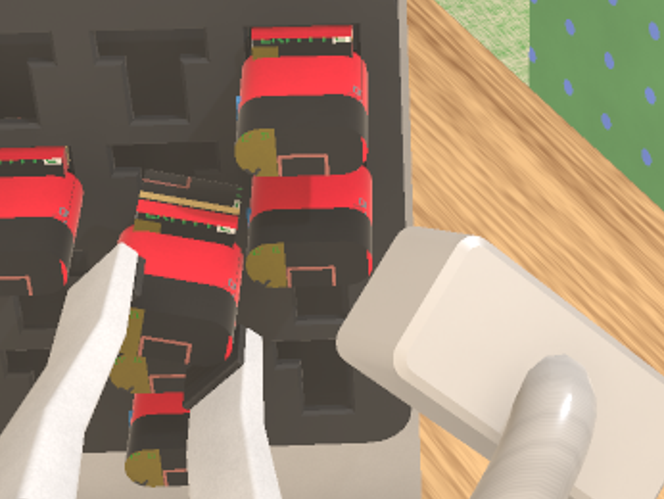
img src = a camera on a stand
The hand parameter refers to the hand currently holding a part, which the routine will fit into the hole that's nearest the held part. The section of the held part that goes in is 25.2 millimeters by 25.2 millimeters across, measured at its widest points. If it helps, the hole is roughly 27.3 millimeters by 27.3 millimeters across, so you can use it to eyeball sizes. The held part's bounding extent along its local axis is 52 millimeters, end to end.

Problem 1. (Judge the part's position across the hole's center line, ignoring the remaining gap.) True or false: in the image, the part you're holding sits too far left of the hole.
False
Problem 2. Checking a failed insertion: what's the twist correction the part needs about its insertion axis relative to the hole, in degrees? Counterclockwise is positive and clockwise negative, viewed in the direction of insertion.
13°
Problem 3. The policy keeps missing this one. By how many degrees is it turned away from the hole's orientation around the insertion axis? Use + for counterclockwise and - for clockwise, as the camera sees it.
-13°
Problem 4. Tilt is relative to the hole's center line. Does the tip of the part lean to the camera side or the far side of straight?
It leans to the far side, by 2°.
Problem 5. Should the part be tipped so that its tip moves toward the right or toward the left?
Its tip should move toward the left.
